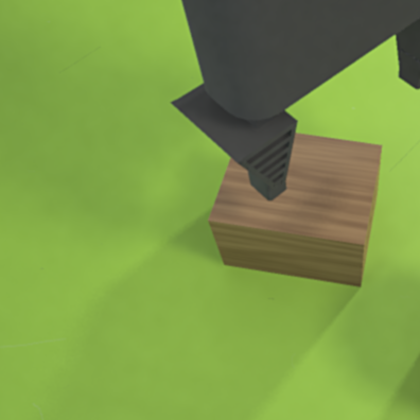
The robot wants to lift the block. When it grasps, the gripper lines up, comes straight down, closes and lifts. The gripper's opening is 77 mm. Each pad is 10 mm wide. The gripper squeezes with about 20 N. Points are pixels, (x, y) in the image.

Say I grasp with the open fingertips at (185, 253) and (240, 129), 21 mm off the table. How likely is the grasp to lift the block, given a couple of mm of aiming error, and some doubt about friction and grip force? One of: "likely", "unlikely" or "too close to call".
too close to call
